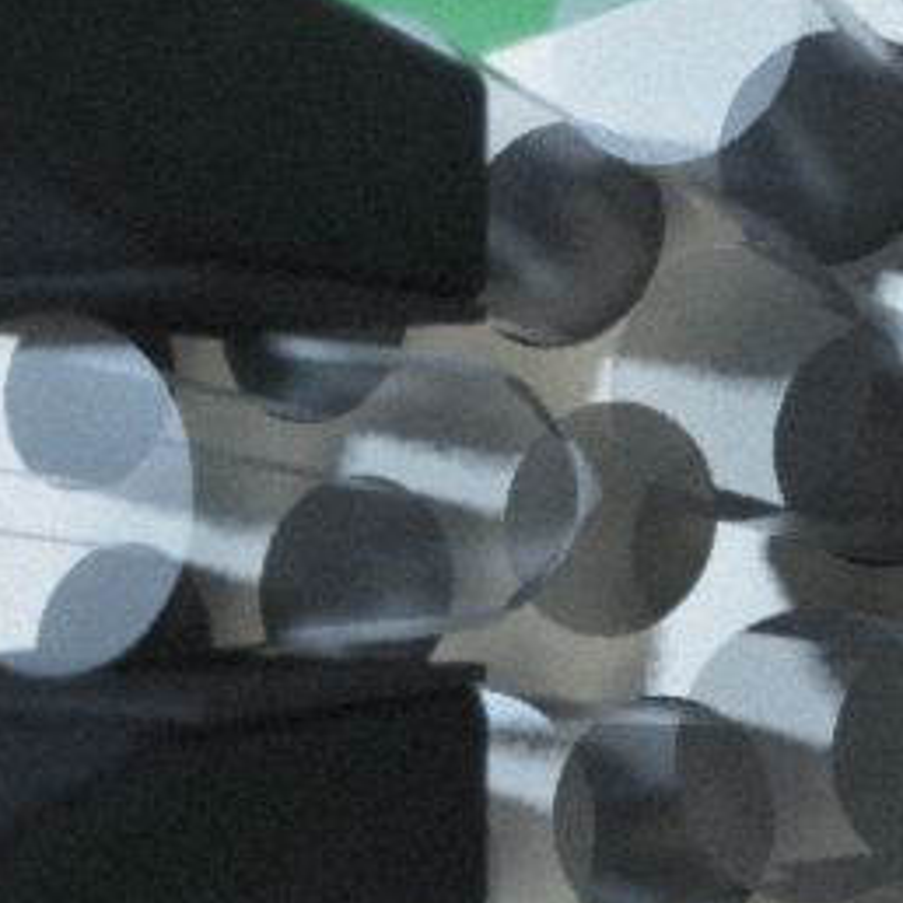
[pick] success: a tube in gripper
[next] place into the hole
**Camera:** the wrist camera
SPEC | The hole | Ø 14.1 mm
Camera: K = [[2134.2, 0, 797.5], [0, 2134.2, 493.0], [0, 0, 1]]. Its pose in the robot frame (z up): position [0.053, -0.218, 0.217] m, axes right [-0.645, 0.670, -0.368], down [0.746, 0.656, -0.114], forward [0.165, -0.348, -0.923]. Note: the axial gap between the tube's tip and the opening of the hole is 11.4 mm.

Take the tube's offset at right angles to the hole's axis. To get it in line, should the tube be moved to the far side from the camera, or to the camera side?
To the far side from the camera, 3.6 mm.

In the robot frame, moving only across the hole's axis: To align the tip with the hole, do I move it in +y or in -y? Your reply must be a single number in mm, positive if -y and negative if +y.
2.7

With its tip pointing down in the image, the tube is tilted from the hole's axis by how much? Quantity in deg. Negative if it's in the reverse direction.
-7

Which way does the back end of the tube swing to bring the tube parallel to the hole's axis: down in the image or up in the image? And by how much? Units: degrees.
Up, 7 deg

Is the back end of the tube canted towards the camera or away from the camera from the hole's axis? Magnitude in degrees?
Away, 1 deg

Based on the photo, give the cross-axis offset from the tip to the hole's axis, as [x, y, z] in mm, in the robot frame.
[2.6, -2.7, 0.0]

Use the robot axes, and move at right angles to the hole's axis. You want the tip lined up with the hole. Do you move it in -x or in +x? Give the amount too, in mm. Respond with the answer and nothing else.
+x, 2.6 mm

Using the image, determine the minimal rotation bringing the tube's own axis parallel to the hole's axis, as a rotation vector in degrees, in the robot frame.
[3, -6, 0]
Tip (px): (575,493)
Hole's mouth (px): (608,518)
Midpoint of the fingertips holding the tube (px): (256,493)
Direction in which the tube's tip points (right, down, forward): [0.40, 0.00, 0.92]
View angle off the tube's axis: 30 deg
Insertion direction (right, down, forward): [0.37, 0.11, 0.92]
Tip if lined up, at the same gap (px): (513,496)
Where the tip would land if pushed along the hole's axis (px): (665,515)
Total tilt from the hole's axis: 7 deg
